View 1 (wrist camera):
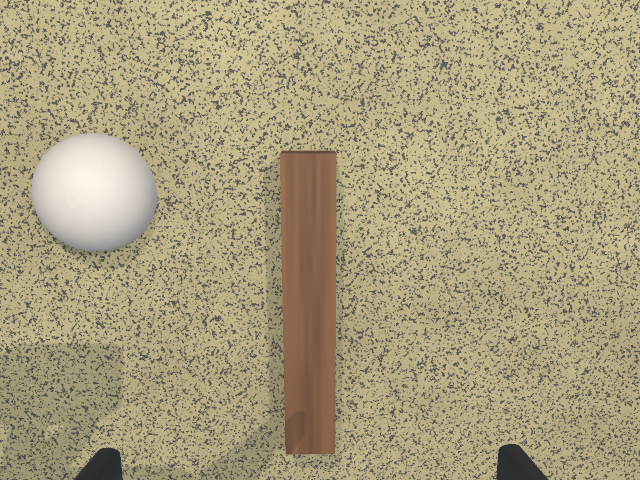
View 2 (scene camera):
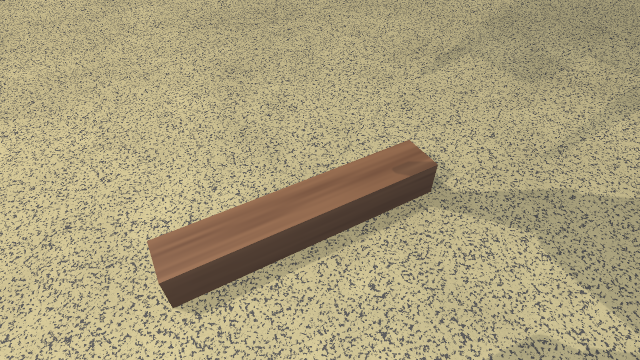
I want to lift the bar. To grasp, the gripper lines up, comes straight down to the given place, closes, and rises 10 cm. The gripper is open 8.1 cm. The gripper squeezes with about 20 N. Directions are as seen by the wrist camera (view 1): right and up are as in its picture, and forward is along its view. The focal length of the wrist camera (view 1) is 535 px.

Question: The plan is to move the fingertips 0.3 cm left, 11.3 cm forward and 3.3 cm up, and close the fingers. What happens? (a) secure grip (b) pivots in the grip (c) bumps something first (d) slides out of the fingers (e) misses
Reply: a
